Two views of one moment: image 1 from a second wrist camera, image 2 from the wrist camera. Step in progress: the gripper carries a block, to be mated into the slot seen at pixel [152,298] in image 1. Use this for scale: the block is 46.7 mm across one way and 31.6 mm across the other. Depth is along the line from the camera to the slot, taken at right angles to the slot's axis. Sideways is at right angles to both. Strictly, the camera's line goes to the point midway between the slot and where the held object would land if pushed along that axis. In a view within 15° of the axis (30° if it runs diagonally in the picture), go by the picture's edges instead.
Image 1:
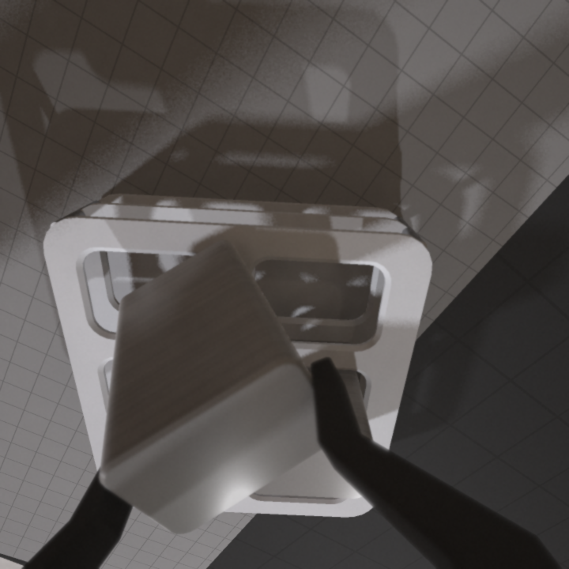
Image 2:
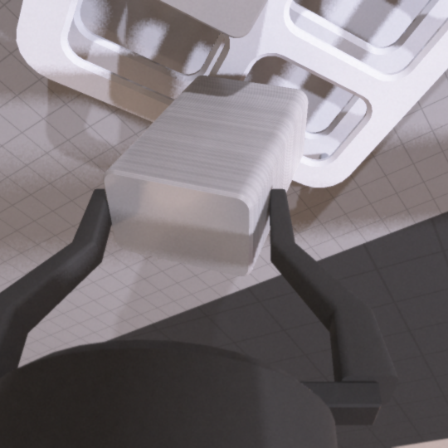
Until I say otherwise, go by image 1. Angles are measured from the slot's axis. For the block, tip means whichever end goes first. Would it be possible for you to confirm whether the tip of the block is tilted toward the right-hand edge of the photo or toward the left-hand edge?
It is tilted toward the left-hand edge.

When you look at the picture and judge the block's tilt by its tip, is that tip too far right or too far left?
The tip is too far left.

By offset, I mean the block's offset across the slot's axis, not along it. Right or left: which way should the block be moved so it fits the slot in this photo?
left

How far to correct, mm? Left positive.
14.1 mm

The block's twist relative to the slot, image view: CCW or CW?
CCW

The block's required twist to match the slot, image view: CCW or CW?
CW

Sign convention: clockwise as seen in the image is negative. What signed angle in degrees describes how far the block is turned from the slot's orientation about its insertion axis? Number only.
29

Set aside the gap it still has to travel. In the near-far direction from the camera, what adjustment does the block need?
Move it farther from the camera.

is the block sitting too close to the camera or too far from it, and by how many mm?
too close to the camera, 14.2 mm

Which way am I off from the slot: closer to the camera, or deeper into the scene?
Closer to the camera.
